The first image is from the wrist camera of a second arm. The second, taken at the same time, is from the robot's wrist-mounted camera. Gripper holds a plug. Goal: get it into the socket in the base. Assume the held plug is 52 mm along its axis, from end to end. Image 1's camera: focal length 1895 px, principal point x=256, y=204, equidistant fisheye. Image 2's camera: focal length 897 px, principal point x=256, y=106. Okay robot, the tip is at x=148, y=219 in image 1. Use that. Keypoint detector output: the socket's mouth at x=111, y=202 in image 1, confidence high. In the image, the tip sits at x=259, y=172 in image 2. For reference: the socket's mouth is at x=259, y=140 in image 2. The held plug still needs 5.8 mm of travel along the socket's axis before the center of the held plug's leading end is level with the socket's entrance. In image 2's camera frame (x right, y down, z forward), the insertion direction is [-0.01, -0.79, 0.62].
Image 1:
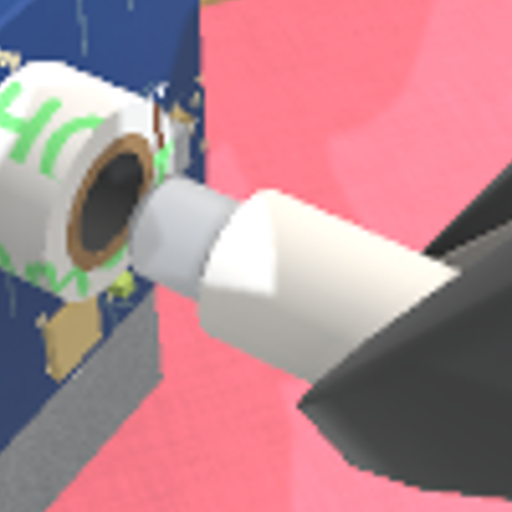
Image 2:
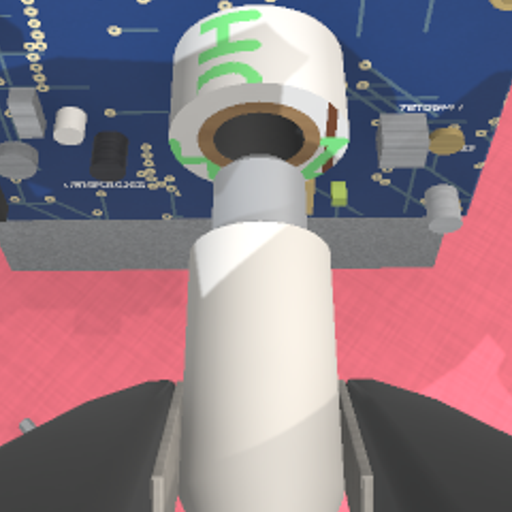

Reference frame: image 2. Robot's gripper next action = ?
It's lined up and straight, so push it straight in.
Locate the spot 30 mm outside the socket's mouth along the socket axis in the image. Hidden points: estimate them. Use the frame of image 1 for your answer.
x=315, y=295
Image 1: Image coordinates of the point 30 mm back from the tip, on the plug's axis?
x=356, y=315
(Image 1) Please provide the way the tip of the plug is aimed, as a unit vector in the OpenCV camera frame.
[-0.84, -0.37, 0.40]
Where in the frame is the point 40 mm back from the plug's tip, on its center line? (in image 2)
x=261, y=452
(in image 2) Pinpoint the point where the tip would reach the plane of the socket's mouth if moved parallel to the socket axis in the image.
x=258, y=140
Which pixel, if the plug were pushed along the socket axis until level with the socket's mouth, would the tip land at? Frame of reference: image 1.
x=111, y=202
